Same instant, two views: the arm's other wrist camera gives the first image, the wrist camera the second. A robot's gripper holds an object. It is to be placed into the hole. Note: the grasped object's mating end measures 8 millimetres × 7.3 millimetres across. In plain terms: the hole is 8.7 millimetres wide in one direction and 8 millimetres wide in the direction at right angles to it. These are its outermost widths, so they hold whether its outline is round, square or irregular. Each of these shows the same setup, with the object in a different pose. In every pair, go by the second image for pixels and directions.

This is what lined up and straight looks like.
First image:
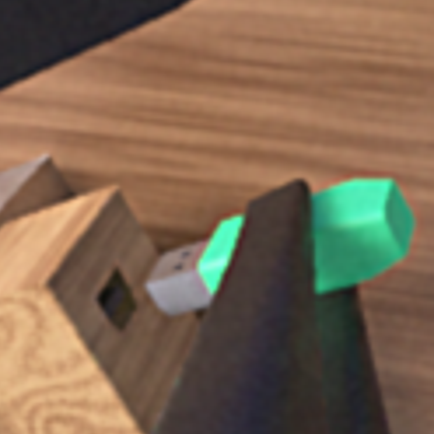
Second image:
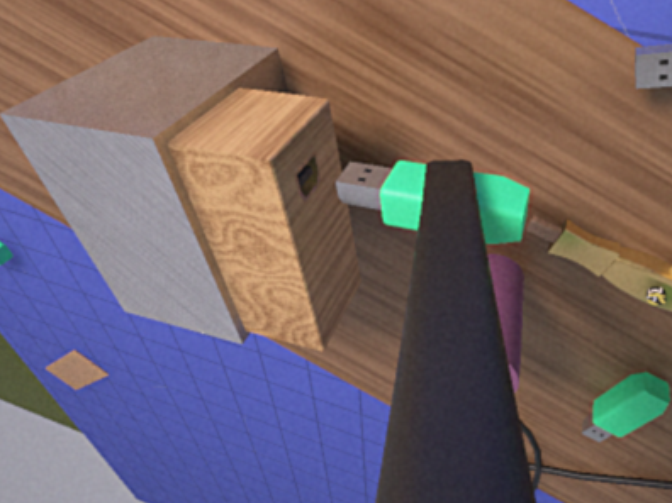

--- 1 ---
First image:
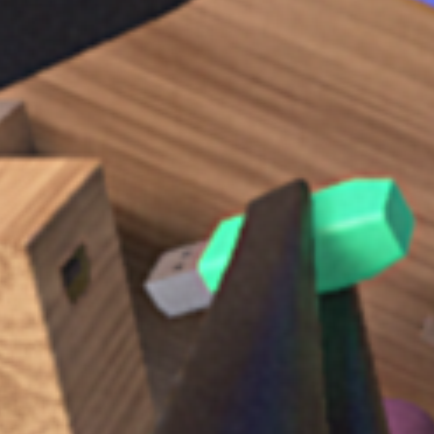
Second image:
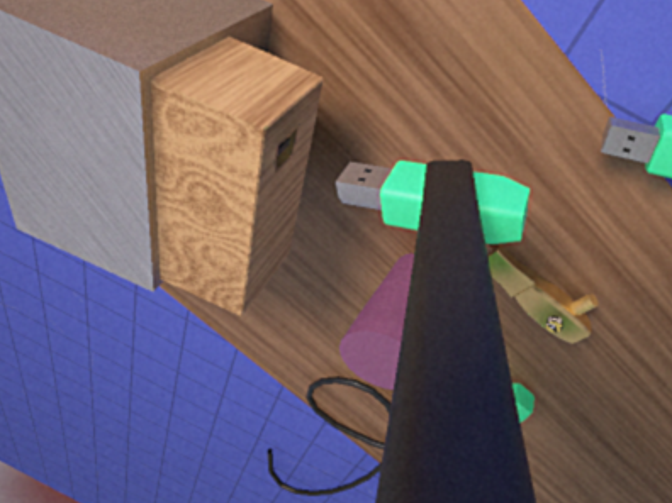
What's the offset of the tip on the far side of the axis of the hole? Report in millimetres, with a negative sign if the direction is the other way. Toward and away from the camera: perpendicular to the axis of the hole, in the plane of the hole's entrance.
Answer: -0.7
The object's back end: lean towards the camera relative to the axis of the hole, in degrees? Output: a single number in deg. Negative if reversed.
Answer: 14
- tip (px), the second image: x=344, y=183
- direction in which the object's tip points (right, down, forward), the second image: [-0.95, -0.15, 0.26]
